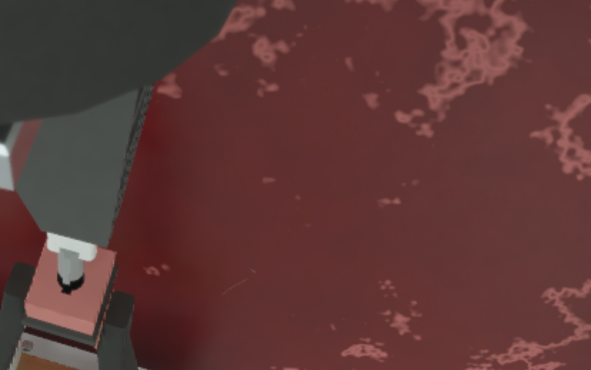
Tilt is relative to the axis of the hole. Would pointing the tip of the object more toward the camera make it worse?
Yes
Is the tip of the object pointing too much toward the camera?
Yes
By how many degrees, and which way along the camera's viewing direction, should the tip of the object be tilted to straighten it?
8° away from the camera
